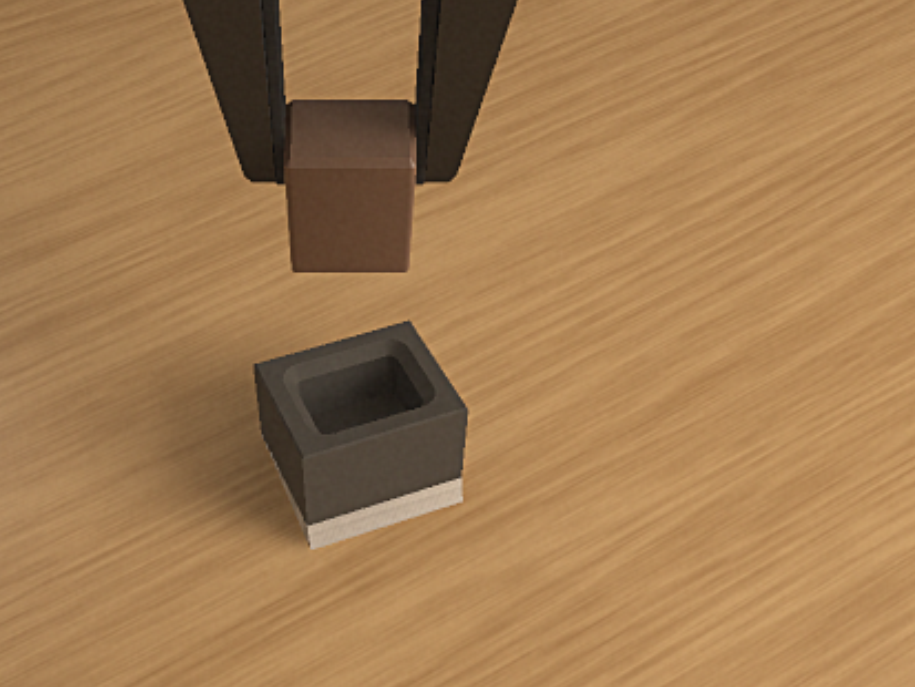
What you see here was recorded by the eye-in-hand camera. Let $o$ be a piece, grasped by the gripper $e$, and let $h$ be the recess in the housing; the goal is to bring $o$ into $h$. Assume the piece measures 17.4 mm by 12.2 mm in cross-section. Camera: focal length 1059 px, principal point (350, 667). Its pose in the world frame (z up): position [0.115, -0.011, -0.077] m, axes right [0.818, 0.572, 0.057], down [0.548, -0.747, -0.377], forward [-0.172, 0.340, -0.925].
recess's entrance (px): (358, 385)
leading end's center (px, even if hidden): (350, 245)
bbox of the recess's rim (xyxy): [291, 344, 427, 427]
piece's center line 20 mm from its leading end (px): (350, 131)
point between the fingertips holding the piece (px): (350, 167)
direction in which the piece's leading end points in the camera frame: [0.00, 0.38, 0.92]
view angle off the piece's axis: 44°
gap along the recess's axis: 26.0 mm
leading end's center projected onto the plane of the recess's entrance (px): (352, 379)
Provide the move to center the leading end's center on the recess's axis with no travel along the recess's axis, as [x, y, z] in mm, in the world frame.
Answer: [1.6, -0.6, 0.3]
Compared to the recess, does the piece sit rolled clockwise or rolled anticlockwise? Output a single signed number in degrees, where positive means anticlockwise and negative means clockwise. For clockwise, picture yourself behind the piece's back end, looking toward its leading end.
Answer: -22
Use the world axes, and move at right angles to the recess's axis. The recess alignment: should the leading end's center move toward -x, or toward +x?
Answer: +x
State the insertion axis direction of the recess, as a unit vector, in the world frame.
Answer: [0.17, -0.11, -0.98]
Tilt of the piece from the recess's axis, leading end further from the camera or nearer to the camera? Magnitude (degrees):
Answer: further, 10°
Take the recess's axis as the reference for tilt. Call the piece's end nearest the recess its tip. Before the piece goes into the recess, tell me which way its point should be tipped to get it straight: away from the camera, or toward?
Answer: Toward
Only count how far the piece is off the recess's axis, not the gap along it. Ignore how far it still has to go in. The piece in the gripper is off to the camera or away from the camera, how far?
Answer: Away from the camera, 1.4 mm.
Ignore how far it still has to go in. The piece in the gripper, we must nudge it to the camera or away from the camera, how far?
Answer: To the camera, 1.4 mm.
